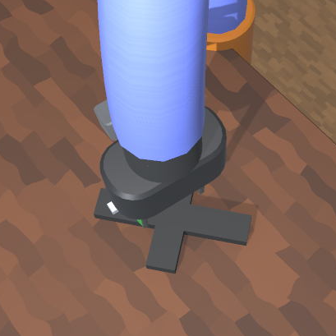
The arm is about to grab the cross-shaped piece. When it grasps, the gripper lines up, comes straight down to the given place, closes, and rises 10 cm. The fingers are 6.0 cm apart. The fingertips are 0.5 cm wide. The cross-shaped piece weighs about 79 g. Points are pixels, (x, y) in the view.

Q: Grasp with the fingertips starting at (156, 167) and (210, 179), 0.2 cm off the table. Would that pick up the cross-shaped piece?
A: Yes.
